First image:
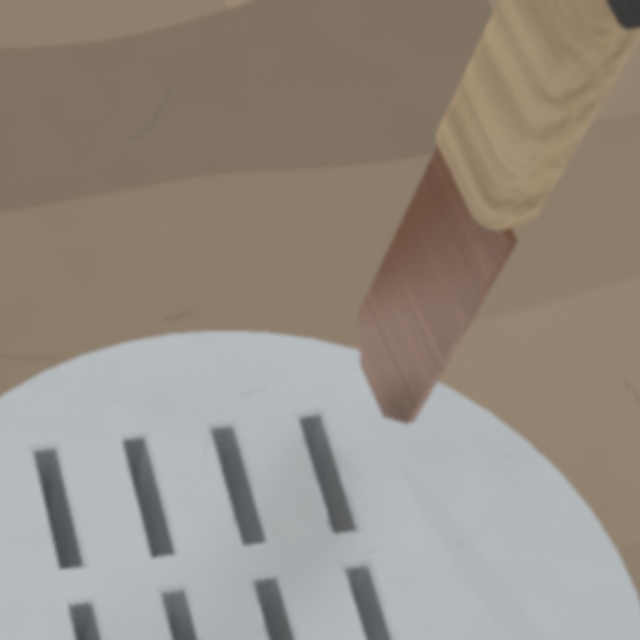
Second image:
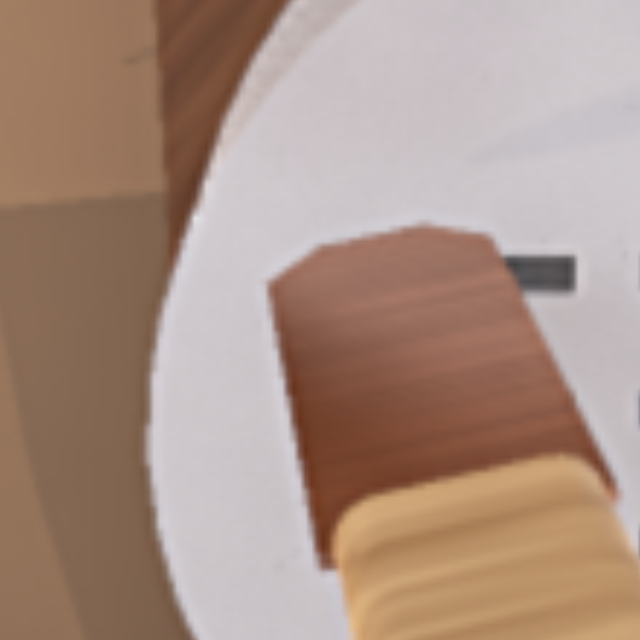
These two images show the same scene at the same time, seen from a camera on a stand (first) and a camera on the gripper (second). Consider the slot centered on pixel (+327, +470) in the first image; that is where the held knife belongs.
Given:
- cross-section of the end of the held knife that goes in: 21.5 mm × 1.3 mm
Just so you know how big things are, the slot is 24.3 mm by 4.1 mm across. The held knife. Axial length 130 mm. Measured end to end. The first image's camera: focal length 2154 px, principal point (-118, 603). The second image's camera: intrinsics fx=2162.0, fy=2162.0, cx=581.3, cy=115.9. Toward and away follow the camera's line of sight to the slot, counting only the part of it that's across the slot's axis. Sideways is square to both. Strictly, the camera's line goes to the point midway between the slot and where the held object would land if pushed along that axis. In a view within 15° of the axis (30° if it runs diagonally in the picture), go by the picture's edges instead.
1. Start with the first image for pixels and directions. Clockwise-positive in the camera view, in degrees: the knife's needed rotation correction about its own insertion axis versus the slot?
8.7°
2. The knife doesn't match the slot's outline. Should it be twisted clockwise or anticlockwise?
clockwise
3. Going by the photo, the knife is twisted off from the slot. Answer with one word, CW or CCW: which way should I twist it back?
CW
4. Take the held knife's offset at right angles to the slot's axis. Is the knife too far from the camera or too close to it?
Too far from the camera, by 11 mm.
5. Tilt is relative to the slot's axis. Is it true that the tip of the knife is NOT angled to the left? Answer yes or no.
no
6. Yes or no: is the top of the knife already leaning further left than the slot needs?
no
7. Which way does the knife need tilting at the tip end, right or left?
Right
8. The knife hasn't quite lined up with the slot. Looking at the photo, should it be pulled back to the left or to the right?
It should be pulled back to the left.
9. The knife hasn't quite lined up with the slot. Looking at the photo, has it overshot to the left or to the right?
It has overshot to the right.
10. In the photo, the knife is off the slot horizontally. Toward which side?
The right side
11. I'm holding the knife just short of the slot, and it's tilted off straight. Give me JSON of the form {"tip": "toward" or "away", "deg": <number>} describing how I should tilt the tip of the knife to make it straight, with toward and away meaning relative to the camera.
{"tip": "toward", "deg": 6.8}
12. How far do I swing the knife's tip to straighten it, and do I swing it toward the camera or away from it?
6.8°, toward the camera
